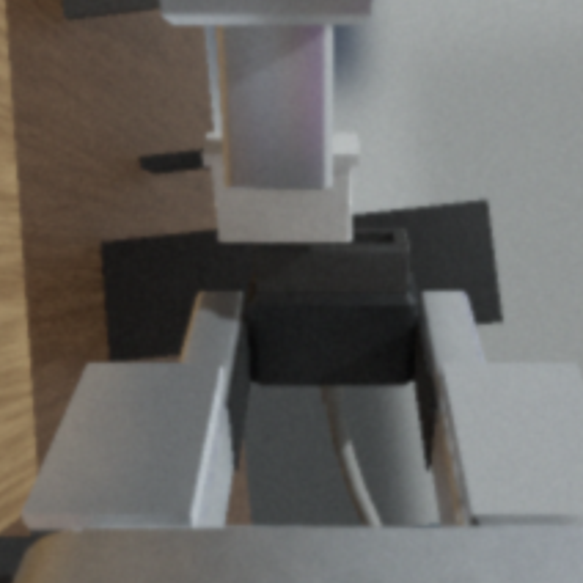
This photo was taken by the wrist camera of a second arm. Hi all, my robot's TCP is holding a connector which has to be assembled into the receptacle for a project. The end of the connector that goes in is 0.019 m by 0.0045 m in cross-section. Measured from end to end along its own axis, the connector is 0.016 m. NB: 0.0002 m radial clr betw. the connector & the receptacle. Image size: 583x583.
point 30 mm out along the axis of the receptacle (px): [332, 42]
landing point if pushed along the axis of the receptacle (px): [285, 252]
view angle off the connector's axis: 50°
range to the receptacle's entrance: 11.0 cm
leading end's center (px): [285, 233]
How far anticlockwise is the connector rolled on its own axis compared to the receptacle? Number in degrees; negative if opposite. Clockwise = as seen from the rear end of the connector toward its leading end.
+1
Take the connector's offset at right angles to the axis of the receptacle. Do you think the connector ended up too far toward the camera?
Yes
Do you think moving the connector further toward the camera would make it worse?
Yes
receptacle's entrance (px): [332, 237]
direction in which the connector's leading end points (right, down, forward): [-0.01, 0.79, 0.62]
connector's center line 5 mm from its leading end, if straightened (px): [284, 201]
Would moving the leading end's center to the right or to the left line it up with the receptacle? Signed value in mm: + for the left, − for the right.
-7
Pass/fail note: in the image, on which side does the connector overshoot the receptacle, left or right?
Left
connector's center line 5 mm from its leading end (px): [284, 206]
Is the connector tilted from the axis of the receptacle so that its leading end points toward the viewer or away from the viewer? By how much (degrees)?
away, 18°
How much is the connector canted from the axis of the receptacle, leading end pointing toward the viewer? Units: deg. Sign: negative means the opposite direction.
-18
